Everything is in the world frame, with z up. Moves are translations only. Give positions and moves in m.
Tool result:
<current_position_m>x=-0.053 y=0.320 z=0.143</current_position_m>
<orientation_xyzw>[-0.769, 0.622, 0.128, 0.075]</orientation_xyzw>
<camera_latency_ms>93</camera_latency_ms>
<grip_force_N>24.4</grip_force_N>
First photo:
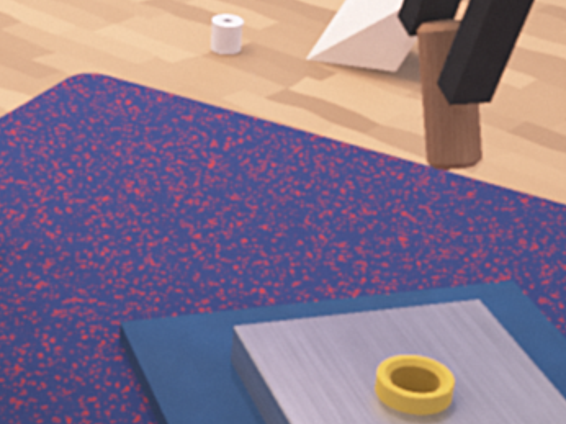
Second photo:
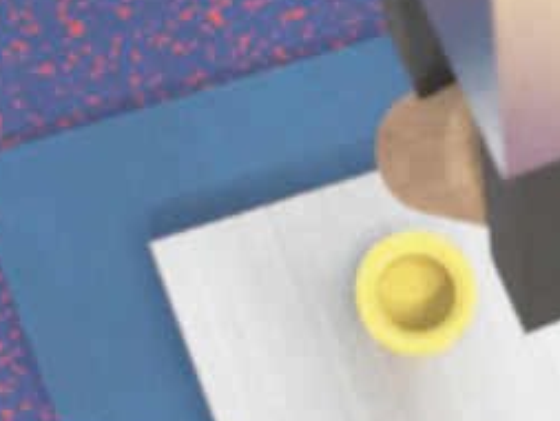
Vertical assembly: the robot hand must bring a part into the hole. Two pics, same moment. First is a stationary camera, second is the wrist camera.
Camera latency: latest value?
93 ms
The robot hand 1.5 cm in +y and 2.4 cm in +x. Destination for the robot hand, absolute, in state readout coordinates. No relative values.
x=-0.029 y=0.335 z=0.143
